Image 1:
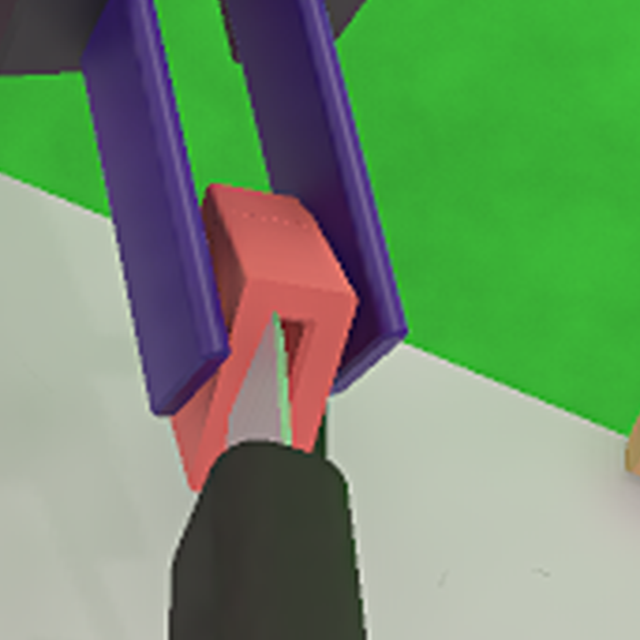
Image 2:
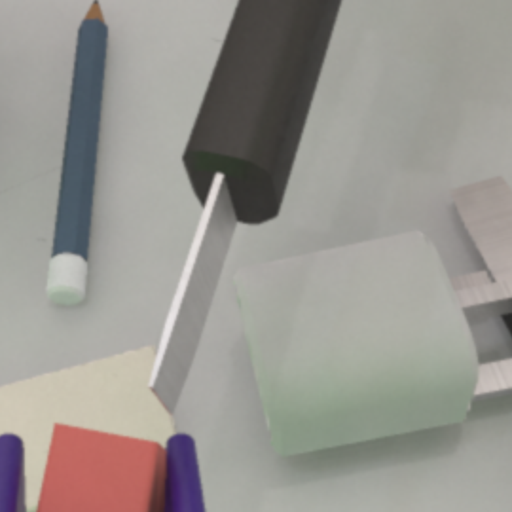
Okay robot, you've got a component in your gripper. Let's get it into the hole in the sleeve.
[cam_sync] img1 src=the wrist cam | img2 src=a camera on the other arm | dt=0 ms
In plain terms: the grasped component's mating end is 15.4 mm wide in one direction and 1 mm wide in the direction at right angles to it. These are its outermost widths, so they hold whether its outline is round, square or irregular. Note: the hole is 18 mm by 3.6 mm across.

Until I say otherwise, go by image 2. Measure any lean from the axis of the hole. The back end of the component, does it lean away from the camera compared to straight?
Yes

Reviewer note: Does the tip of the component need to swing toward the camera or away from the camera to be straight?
The tip needs to swing 2° away from the camera.

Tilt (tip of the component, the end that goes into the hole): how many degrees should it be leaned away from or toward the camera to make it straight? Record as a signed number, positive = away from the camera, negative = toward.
2°

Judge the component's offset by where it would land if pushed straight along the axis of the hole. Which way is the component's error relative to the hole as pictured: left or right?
Right

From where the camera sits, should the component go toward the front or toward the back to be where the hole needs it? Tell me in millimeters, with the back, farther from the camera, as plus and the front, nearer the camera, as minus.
+6.8 mm

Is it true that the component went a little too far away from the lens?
No

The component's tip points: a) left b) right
a

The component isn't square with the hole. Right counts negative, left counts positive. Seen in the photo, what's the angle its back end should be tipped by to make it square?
9°

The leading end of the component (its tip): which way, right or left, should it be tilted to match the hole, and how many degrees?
Right, 9°
